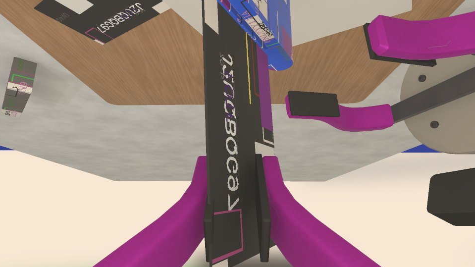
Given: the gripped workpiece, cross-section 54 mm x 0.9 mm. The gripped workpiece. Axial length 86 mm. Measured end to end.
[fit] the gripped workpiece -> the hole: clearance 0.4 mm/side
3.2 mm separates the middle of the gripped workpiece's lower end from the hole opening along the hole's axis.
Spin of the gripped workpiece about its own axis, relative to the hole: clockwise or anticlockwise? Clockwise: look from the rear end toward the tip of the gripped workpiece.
Clockwise
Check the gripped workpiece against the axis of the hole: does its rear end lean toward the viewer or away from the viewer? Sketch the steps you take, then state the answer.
Tip at x=241, y=28
50 mm back along its center line: x=248, y=152
If it were straight, that would be at x=241, y=150
The difference has a component of 2.2 px away from the viewer
At about 0.62 px/mm, that's 2.2 / 0.62 = 3.5 mm
Its rear end leans asin(3.5 / 50) = 4° that way, so its tip points toward the viewer
=> Away
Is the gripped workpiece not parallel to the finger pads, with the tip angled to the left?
Yes
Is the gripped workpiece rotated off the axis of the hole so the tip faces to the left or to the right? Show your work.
Tip at x=241, y=28
50 mm back along its center line: x=248, y=152
If it were straight, that would be at x=241, y=150
The difference has a component of 6.8 px to the right
At about 2.78 px/mm, that's 6.8 / 2.78 = 2.4 mm
Its rear end leans asin(2.4 / 50) = 3° that way, so its tip points to the left
=> Left
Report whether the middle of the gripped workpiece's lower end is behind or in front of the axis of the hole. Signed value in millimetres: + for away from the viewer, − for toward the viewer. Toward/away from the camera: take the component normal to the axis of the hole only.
3.2
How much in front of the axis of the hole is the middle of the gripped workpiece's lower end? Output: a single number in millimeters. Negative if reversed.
-3.2
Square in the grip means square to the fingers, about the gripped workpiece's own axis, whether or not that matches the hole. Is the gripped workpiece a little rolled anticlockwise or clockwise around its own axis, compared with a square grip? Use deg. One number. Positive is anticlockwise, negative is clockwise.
28
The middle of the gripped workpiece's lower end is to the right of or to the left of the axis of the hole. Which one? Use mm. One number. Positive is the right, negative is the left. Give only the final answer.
1.6
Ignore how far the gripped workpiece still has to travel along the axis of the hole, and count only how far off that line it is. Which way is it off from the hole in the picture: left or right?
Right
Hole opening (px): x=237, y=15
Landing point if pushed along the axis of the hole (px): x=241, y=21
